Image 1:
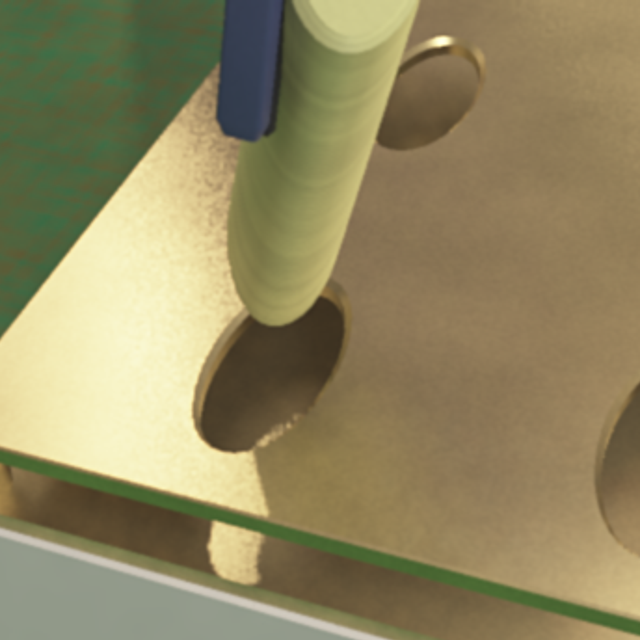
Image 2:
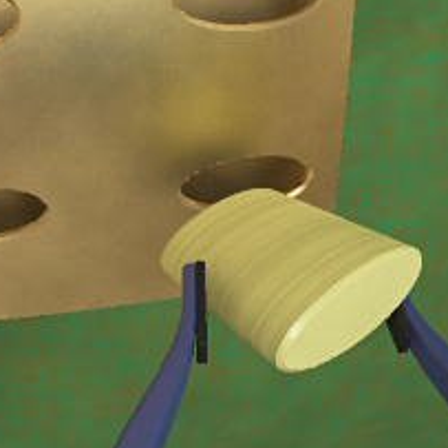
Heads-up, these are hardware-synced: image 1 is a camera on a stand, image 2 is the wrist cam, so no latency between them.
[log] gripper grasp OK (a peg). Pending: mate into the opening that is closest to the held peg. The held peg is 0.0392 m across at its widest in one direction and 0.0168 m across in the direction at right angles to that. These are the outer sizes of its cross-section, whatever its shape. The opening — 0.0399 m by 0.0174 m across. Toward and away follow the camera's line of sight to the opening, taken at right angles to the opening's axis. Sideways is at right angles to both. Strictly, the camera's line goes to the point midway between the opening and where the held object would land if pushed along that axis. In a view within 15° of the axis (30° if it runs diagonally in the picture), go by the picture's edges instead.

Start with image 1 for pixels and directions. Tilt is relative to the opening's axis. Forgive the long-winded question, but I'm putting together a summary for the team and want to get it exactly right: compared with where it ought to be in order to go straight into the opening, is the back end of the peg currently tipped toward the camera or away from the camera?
Toward
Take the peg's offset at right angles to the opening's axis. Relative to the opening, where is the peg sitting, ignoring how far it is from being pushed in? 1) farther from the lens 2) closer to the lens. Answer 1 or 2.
1
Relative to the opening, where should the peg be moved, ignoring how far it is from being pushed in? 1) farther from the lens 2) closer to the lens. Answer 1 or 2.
2
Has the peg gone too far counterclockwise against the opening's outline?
Yes
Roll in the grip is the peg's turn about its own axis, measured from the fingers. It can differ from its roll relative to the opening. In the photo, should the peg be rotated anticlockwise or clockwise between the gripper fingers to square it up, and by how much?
It should be rotated 22° clockwise between the fingers.
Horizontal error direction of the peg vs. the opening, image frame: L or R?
R
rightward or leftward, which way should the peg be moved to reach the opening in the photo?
leftward
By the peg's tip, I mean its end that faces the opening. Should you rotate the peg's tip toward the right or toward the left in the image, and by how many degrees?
Toward the right, 9°
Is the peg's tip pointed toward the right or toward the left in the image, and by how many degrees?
Toward the left, 9°
